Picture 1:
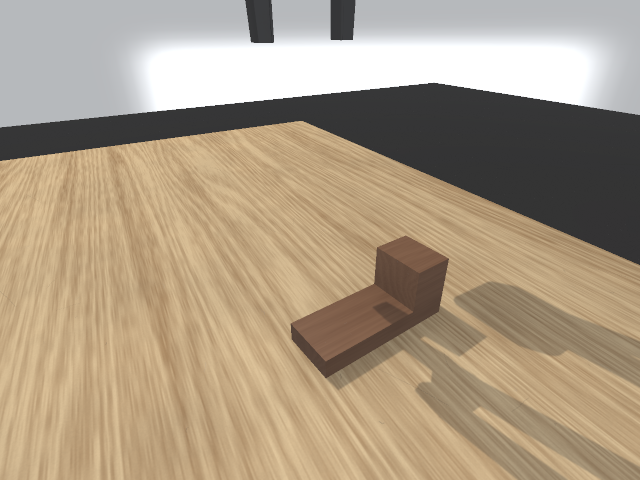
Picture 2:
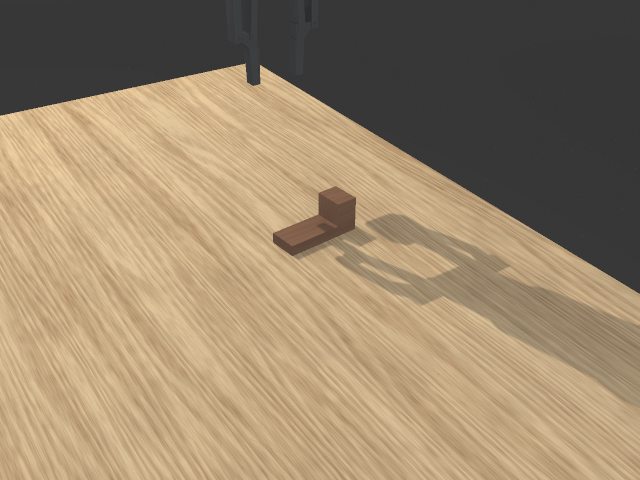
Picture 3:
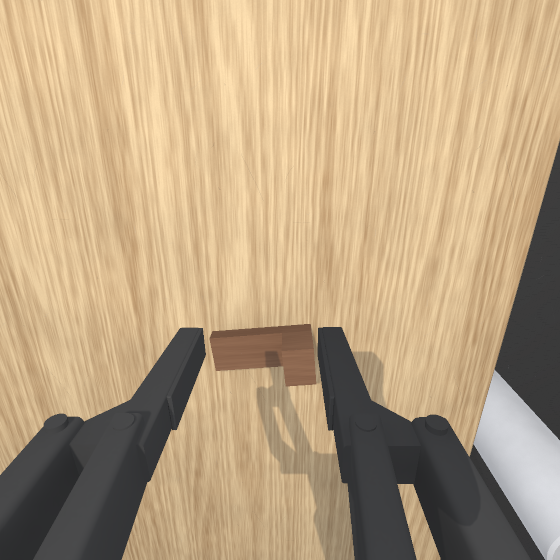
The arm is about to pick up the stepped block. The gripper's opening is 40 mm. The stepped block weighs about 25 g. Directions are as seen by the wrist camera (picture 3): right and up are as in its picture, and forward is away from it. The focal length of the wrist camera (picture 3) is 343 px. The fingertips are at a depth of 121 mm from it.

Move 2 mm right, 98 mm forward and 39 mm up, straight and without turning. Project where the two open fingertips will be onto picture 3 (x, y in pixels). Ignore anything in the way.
(241, 253) and (304, 252)

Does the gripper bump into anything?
No.

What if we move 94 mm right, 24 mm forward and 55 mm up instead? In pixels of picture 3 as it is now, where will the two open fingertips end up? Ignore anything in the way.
(438, 202) and (533, 201)

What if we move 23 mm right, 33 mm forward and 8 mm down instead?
(272, 347) and (361, 346)

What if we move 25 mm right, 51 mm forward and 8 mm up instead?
(276, 306) and (356, 306)

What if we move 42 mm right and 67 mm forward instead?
(307, 319) and (380, 319)
